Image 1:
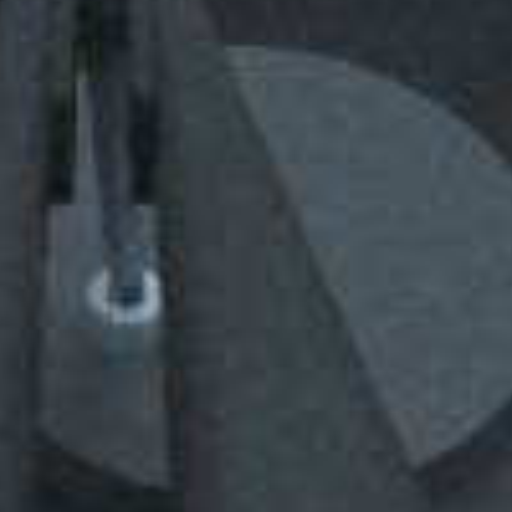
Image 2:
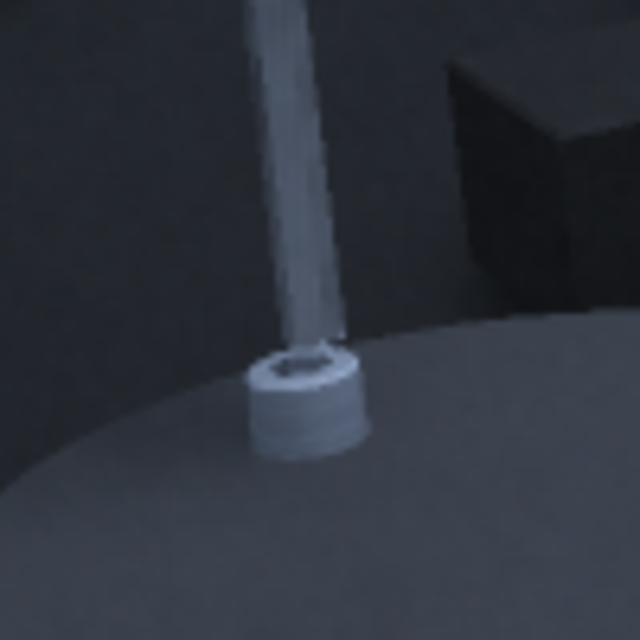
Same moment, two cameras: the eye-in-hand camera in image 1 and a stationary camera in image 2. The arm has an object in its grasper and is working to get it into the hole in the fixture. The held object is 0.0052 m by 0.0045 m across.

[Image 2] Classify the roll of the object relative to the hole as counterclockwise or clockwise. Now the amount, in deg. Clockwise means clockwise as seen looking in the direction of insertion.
Hard to tell from this view: somewhere between 8° clockwise and 21° counterclockwise. A closer look or another angle would help.
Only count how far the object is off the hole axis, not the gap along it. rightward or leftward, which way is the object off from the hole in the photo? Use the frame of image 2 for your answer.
rightward
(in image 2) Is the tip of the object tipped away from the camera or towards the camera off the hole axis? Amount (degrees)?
4° towards
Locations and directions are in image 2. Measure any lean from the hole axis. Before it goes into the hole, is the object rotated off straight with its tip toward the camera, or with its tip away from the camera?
It's rotated with its tip toward the camera.
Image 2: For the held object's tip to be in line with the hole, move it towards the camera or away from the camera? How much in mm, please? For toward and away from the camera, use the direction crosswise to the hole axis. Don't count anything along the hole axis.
0.2 mm away
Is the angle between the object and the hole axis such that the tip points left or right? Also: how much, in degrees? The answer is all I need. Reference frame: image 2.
0°
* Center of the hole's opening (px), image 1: (126, 293)
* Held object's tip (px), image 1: (126, 274)
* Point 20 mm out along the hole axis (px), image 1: (129, 177)
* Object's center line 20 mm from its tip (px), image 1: (115, 158)
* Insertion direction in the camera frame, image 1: [0.00, 0.81, 0.59]
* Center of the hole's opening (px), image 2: (301, 365)
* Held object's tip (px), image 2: (314, 341)
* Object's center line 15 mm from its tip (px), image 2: (293, 161)
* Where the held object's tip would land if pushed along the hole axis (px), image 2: (317, 363)
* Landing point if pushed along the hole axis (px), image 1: (126, 284)
